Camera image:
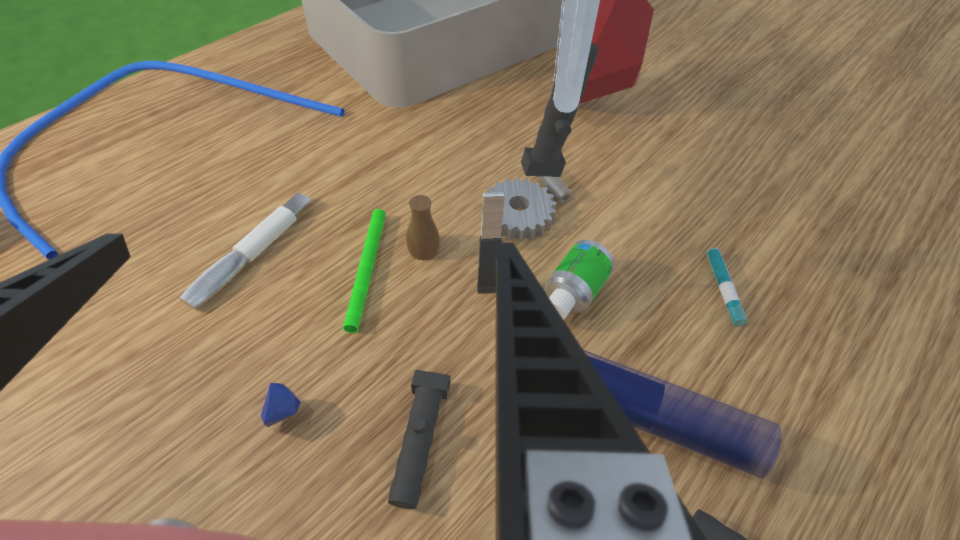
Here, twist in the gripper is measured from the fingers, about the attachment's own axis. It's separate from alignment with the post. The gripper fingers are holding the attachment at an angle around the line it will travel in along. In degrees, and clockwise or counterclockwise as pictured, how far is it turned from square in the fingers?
20 degrees, counterclockwise

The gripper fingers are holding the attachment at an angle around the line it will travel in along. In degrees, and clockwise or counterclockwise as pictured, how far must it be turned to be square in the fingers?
20 degrees, clockwise

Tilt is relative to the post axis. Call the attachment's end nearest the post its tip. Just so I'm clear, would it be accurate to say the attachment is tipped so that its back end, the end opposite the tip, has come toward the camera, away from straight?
No

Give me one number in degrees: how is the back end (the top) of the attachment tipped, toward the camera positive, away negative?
-4°

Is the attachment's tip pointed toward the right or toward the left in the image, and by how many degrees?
Toward the left, 9°

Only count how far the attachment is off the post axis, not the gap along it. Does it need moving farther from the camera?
No.

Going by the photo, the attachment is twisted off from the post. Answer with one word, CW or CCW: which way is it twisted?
CCW

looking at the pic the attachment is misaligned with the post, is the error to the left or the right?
to the right

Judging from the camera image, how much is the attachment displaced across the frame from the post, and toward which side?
21.3 mm toward the right

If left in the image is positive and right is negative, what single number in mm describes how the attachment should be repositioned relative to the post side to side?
+21.3 mm
